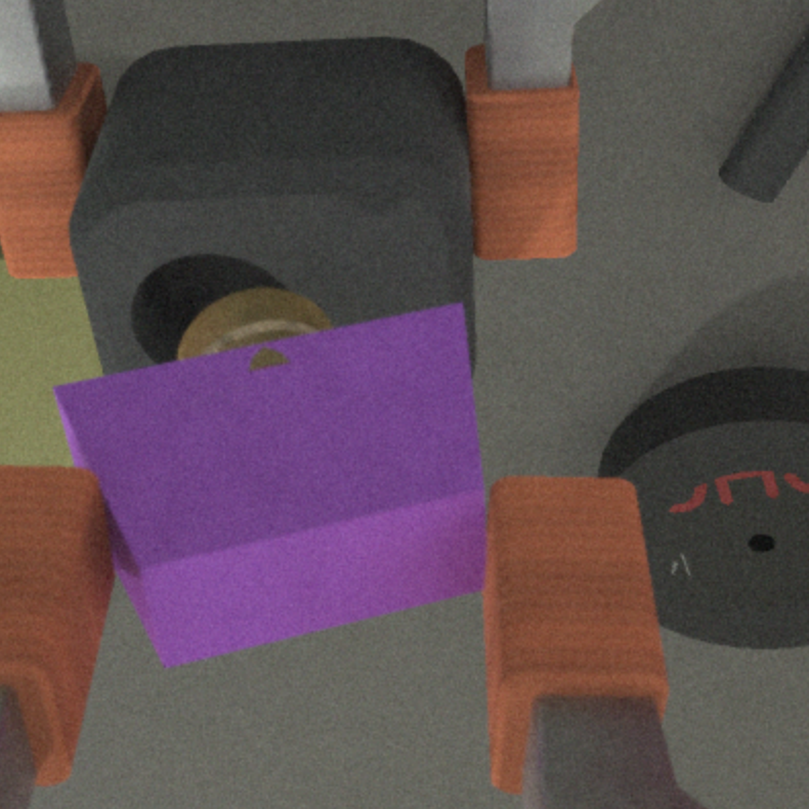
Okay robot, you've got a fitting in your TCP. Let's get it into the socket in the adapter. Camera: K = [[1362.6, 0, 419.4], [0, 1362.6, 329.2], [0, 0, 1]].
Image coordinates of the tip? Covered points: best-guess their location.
[256, 351]
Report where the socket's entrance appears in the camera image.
[215, 322]
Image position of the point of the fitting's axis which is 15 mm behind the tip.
[287, 457]
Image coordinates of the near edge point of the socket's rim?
[226, 255]
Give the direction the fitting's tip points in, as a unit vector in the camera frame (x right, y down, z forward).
[-0.26, -0.57, 0.78]
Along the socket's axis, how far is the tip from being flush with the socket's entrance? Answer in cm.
0.87 cm
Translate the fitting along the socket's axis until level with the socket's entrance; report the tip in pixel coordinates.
[265, 293]
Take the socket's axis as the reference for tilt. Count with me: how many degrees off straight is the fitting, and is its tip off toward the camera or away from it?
6.0 degrees, away from the camera.
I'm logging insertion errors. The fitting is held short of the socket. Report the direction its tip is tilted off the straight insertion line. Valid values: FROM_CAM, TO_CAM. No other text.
FROM_CAM
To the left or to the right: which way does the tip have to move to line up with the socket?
Left
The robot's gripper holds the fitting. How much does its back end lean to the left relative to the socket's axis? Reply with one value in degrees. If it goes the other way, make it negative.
-14.4
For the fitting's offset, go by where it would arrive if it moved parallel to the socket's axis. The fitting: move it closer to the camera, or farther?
Farther
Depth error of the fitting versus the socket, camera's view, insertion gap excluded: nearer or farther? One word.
nearer
